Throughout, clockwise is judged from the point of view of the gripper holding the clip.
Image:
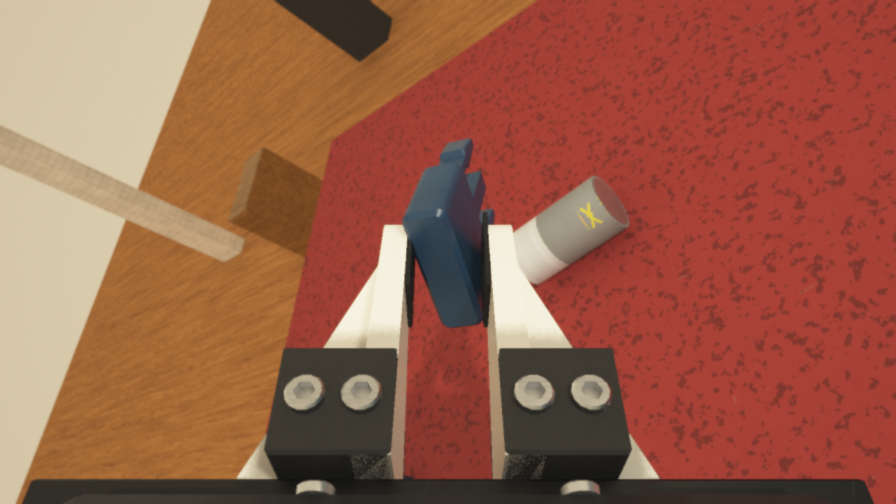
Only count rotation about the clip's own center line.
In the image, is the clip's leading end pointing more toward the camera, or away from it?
away
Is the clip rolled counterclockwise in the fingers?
yes
